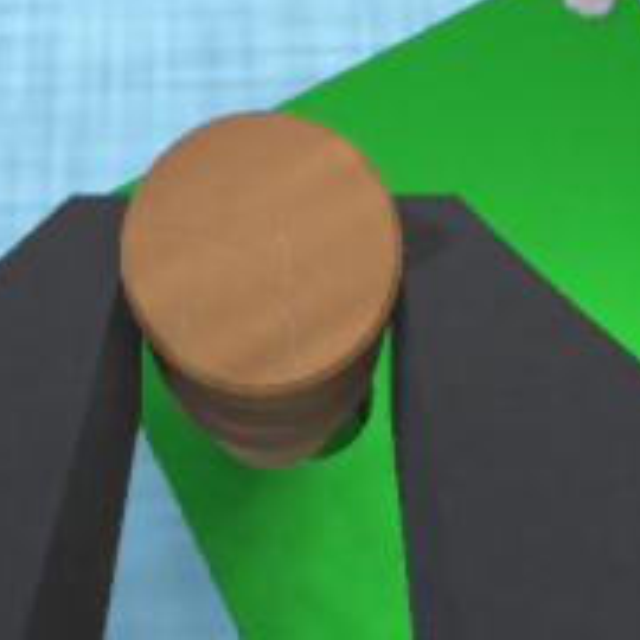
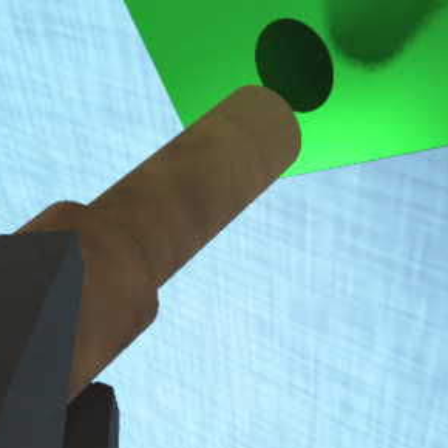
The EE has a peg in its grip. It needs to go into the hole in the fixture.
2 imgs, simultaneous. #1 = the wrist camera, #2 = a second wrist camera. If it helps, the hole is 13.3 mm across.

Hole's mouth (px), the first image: (306, 389)
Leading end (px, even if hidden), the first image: (272, 397)
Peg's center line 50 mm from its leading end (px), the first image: (264, 286)
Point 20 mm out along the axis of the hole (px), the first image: (308, 344)
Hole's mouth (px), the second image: (293, 67)
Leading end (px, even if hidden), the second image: (266, 125)
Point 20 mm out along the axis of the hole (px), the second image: (204, 131)
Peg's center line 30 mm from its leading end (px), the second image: (125, 245)
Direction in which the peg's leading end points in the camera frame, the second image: [0.59, -0.63, 0.50]
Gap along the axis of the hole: 10 mm
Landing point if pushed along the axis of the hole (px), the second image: (308, 93)
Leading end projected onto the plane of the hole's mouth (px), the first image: (274, 418)
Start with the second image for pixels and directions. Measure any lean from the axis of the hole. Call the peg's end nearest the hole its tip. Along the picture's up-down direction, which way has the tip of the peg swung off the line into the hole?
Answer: Upward
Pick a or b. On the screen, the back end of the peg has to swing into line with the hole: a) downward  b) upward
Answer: b
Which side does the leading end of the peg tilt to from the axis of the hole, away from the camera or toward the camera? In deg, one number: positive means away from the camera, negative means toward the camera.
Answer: 2
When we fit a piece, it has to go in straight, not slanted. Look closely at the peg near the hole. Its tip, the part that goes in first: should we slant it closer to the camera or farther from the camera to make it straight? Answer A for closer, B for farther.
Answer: A
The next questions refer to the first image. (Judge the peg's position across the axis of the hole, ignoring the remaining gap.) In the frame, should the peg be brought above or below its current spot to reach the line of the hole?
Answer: Above
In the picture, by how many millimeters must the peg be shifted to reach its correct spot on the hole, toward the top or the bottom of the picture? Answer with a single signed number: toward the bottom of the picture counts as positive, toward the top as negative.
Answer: -3 mm
